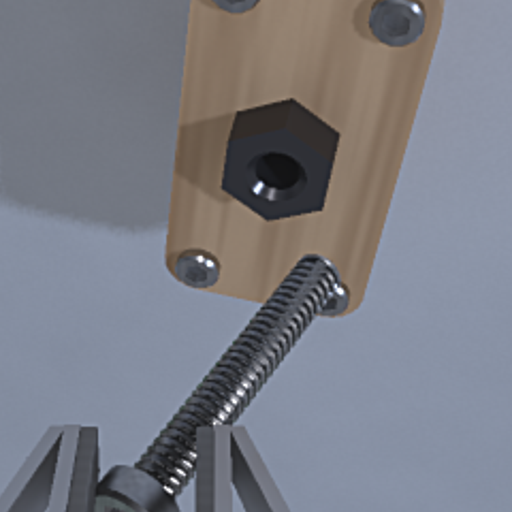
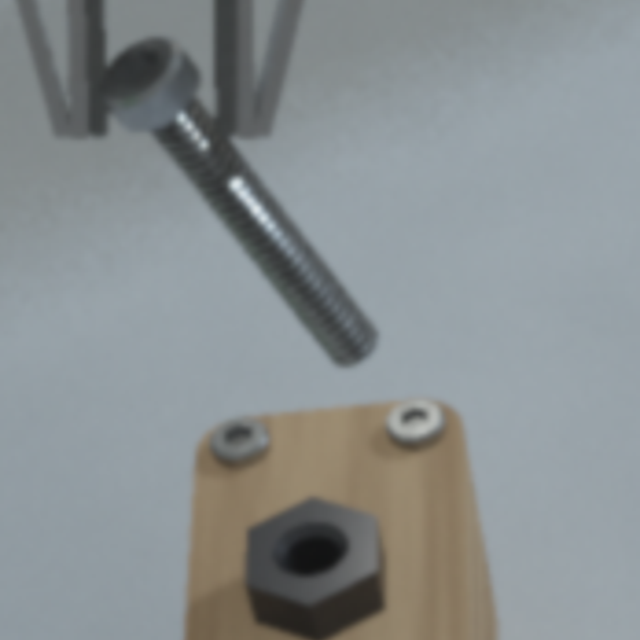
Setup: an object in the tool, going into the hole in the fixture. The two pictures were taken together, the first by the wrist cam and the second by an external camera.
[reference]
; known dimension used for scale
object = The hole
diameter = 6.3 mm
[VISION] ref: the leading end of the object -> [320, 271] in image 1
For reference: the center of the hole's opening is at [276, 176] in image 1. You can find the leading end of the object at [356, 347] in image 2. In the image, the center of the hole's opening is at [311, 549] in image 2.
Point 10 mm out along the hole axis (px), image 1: [263, 226]
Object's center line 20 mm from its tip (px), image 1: [235, 379]
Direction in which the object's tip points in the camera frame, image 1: [0.53, -0.68, 0.51]
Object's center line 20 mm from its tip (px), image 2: [259, 224]
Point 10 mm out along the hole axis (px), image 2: [295, 484]
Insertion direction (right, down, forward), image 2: [0.06, 0.68, 0.73]
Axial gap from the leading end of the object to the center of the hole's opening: 22.7 mm
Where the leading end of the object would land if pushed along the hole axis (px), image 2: [387, 498]
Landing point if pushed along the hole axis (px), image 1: [345, 151]
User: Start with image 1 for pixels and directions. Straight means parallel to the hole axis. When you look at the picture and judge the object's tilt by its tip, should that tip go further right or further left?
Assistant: The tip should go further left.
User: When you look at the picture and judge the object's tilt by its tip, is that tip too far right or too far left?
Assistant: The tip is too far right.
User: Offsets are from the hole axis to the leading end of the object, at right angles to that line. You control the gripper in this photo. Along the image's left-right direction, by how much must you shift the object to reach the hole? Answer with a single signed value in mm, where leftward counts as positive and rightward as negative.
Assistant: +8.3 mm
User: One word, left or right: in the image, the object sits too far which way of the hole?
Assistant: right
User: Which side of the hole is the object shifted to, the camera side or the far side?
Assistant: The camera side, 6.8 mm.
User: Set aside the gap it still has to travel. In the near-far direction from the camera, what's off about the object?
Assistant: It's too near the camera.
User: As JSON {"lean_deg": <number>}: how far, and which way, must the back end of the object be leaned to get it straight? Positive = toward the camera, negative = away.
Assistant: {"lean_deg": 3.6}
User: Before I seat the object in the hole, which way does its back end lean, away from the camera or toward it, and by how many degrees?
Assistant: Away from the camera, by 3.6 degrees.
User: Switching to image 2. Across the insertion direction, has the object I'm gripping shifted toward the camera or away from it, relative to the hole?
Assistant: It has shifted away from the camera.
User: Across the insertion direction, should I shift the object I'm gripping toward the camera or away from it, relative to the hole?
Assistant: I should shift it toward the camera.
